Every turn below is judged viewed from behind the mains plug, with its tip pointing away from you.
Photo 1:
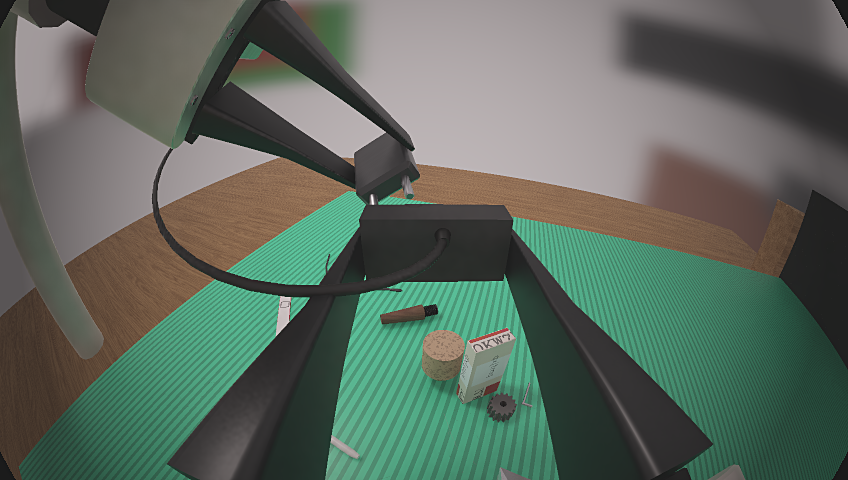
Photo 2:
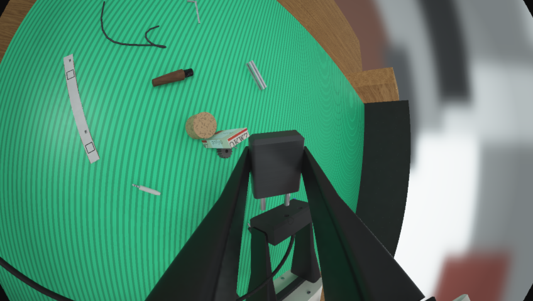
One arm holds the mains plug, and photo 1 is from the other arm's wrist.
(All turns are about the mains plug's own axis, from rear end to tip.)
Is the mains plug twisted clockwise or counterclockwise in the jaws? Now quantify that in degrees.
counterclockwise, 15°
